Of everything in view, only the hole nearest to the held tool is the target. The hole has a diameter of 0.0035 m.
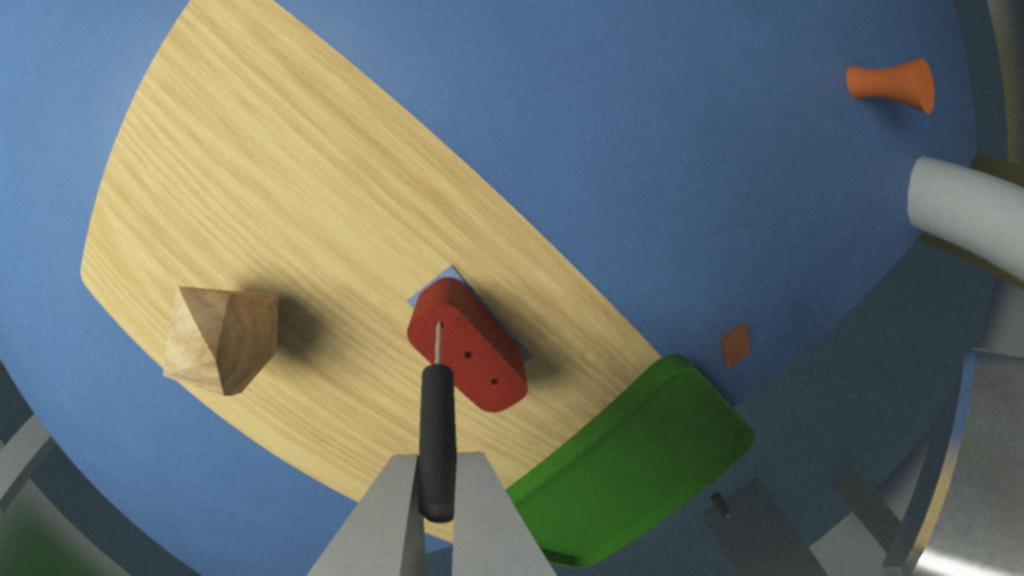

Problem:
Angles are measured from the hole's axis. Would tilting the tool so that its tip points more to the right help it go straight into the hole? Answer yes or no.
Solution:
yes

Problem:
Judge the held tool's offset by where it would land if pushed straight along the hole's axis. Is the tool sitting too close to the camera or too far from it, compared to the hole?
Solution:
Too close

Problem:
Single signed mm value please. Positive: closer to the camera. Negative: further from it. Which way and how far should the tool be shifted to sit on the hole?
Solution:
-5.6

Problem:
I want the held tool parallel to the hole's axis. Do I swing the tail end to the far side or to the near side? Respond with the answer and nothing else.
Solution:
near side

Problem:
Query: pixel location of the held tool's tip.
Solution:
(439, 321)

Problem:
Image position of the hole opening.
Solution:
(439, 325)

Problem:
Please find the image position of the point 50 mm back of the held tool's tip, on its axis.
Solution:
(437, 445)

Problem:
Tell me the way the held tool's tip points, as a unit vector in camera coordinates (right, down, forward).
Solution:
[-0.13, -0.59, 0.80]

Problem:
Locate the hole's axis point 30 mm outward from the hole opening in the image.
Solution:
(431, 374)

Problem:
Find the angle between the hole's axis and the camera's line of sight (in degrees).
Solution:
31°

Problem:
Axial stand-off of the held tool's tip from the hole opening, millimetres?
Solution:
6.4 mm

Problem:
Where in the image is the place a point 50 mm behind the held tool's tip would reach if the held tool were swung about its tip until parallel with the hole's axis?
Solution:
(420, 421)

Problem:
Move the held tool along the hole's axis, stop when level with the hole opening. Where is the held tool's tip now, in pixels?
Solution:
(440, 312)

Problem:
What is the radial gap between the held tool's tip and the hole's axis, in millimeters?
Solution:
5.6 mm
